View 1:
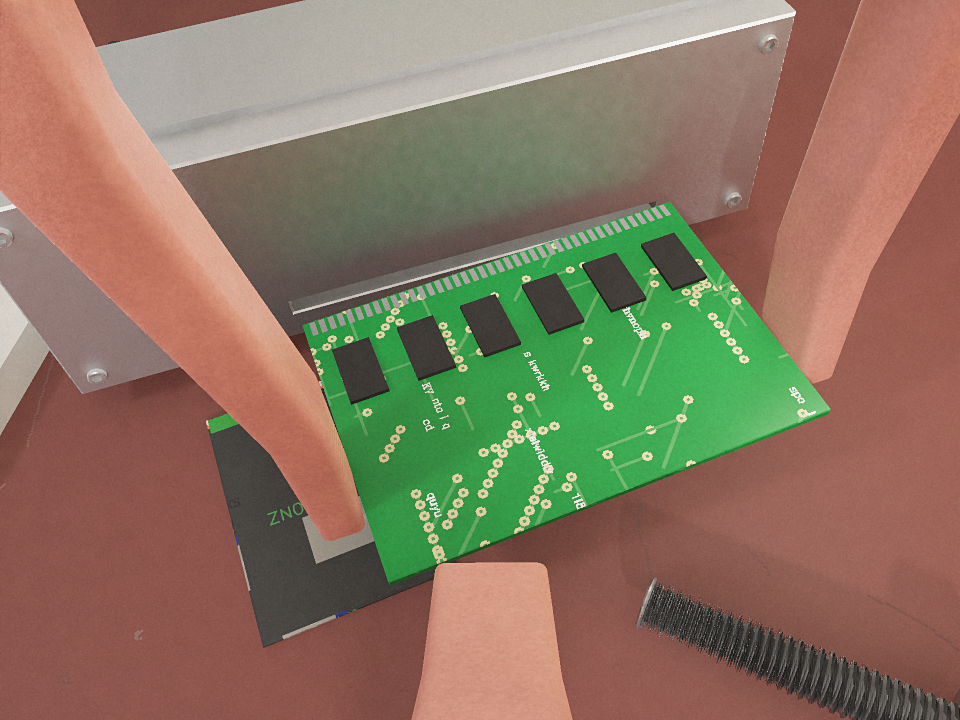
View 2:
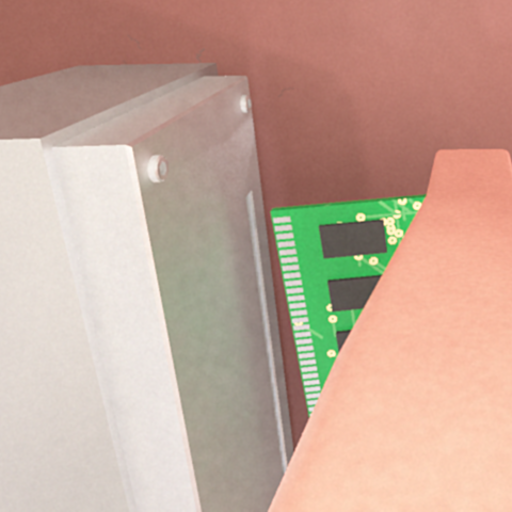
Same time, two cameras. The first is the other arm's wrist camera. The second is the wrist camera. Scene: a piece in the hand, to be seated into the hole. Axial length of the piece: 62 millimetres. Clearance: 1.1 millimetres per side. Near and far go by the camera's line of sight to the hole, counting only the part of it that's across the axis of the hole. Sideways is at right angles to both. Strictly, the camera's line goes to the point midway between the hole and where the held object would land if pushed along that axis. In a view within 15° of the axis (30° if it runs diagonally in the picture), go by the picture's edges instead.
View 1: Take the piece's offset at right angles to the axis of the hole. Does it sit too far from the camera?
No.
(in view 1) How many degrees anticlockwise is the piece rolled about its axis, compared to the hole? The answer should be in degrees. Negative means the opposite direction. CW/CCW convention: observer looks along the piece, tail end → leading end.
1
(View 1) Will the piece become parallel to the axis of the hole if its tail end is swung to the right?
No
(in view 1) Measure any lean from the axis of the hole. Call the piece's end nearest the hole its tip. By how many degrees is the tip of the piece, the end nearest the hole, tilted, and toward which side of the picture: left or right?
3° to the left
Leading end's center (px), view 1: (492, 263)
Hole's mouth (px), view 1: (479, 256)
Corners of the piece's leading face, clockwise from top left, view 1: (311, 321), (661, 204), (660, 209), (313, 326)
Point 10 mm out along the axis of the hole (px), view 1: (493, 286)
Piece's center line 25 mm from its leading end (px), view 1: (537, 345)
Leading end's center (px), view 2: (301, 370)
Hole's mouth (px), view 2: (270, 356)
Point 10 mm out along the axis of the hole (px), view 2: (310, 354)
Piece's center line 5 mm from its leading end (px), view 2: (321, 368)
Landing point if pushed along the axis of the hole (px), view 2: (263, 373)
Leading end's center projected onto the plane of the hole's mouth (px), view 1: (480, 236)
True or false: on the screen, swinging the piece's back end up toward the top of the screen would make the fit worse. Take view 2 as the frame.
True
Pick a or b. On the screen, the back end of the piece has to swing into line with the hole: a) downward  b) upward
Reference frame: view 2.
a
